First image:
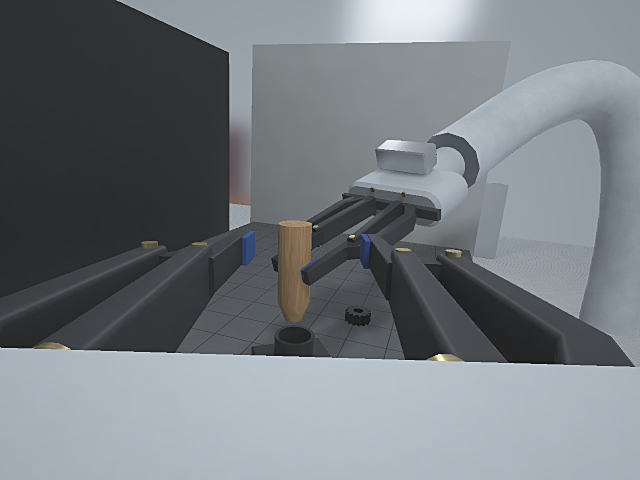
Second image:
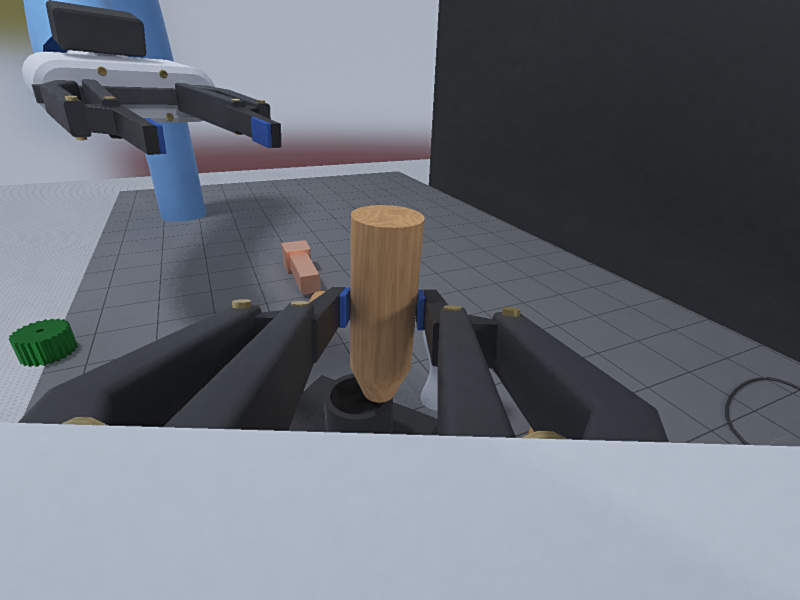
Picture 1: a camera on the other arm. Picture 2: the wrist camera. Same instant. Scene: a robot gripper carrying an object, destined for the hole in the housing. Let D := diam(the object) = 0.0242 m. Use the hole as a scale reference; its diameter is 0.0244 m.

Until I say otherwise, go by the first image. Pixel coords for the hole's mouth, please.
(294, 334)
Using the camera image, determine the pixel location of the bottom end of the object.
(293, 318)
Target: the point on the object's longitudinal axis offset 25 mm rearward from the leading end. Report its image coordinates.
(293, 287)
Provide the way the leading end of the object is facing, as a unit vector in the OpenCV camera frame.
[-0.04, 0.97, 0.23]
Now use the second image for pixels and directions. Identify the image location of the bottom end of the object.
(379, 391)
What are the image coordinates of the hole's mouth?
(358, 394)
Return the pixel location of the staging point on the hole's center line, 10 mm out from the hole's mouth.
(358, 376)
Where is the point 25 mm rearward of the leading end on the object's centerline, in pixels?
(381, 340)
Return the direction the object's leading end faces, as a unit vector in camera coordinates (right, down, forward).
[-0.06, 0.88, 0.47]
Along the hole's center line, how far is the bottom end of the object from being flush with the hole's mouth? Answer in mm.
7 mm
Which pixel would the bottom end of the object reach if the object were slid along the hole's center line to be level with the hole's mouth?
(379, 405)
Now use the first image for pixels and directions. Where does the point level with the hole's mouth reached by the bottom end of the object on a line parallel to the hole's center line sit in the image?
(292, 327)
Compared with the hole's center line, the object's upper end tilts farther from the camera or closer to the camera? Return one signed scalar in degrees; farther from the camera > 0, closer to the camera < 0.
1
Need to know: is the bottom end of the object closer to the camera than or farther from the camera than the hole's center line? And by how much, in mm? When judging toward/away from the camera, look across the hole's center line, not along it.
11 mm farther
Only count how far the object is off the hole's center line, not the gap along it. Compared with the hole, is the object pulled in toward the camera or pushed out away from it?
Pushed out
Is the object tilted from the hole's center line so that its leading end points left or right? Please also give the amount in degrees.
1° right
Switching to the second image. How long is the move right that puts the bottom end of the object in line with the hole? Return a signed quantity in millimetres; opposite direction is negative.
-9
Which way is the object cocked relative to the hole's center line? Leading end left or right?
Left
